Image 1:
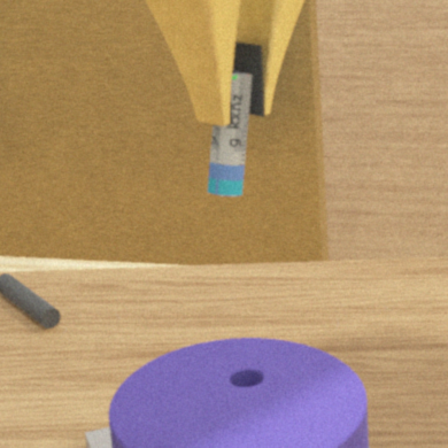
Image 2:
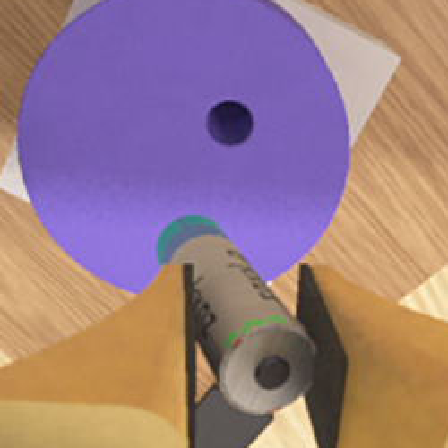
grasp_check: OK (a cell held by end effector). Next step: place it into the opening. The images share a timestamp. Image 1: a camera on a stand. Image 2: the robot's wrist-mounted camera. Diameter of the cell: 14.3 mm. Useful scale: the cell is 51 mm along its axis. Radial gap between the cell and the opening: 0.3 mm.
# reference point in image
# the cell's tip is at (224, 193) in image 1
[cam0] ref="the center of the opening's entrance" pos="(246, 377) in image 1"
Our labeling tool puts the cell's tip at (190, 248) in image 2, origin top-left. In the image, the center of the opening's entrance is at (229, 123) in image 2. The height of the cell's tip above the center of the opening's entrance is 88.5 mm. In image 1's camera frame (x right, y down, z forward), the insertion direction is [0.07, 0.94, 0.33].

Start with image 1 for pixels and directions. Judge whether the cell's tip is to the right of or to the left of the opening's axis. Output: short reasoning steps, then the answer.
Tip at (224, 193), opening at (246, 377)
Gap along the axis ≈ 88.5 mm
Pushed straight in, it lands at (238, 382)
Its miss has a component of 7.7 px to the left
Scale that way ≈ 2.31 px/mm
Offset = 7.7 / 2.31 = 3.3 mm
=> Left
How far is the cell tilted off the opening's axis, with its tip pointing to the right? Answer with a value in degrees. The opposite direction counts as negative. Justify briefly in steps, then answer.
Tip at (224, 193)
50 mm back along its center line: (234, 72)
If it were straight, that would be at (216, 78)
The difference has a component of 19.1 px to the right
At about 2.48 px/mm, that's 19.1 / 2.48 = 7.7 mm
Its rear end leans asin(7.7 / 50) = 9° that way, so its tip points to the left
=> -9
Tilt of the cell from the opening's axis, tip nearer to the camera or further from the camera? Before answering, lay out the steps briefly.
If it were straight, the cell would be seen about 67° from end-on
It's seen about 83° from end-on
Its rear end leans 83 - 67 = 16° further from the camera, so its tip points nearer to the camera
=> Nearer
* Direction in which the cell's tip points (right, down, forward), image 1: [-0.08, 0.99, 0.06]
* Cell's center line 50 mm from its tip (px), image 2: (270, 371)
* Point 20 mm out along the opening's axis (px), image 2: (227, 142)
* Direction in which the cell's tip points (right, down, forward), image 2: [-0.22, -0.19, 0.96]
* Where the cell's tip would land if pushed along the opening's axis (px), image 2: (213, 125)
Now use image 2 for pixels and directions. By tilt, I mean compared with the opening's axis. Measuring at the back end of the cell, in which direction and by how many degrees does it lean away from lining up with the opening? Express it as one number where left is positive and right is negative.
-16°
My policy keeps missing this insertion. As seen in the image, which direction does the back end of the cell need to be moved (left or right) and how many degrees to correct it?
Left, 16 degrees
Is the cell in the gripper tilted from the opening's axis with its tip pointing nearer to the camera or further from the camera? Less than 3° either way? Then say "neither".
Further
